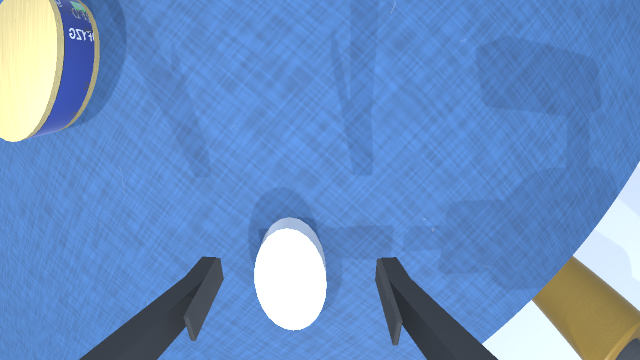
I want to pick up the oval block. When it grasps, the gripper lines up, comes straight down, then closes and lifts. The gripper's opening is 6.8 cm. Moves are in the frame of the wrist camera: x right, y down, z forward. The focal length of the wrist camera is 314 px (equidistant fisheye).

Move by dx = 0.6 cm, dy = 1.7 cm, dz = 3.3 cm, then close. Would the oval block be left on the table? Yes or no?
No

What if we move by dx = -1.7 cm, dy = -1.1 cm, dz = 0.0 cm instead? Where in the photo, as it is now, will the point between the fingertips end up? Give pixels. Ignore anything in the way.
(258, 245)

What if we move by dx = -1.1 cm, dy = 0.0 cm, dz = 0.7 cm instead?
(275, 265)
